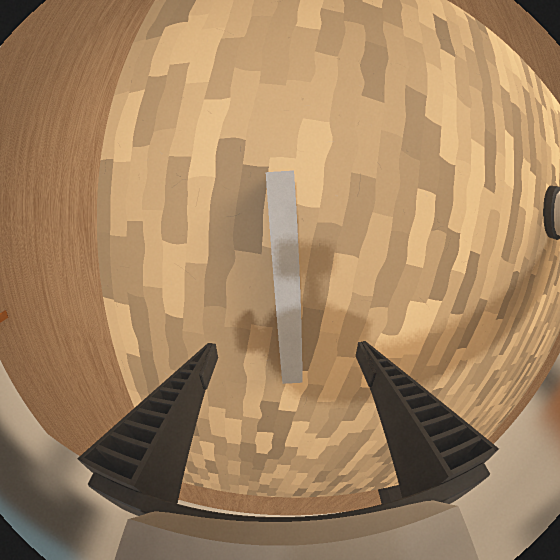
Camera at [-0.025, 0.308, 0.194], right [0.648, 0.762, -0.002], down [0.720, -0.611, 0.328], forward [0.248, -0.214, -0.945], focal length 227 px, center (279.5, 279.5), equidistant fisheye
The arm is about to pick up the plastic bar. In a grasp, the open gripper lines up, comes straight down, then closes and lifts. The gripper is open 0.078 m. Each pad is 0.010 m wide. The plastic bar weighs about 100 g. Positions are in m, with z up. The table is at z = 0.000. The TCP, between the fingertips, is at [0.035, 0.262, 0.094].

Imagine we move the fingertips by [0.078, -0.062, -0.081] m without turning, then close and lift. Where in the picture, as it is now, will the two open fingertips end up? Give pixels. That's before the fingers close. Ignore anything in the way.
[250, 378] and [322, 377]

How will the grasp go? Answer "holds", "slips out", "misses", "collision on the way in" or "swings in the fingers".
misses

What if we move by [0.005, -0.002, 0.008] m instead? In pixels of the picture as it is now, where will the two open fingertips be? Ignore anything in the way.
[218, 366] and [362, 364]

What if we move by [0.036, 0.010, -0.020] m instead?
[273, 359] and [383, 352]
